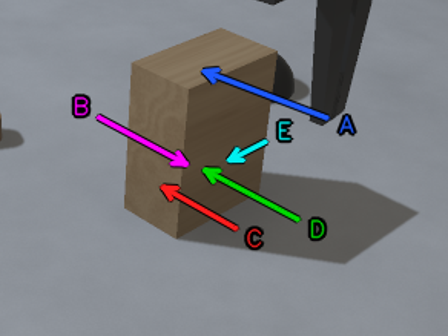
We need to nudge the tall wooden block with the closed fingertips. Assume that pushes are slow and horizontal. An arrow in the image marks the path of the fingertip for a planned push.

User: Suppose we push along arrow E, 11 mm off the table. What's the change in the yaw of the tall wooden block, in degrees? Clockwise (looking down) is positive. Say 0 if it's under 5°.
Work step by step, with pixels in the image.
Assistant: The push goes from (265, 141) to (229, 160).
In the image, it goes mostly left.
The center of mass is at (198, 131). Projected to the push's height, it's at (194, 178).
The push's line passes through the center of mass.
Pushing left, through the center of mass, slides it with almost no turn.
Answer: 0
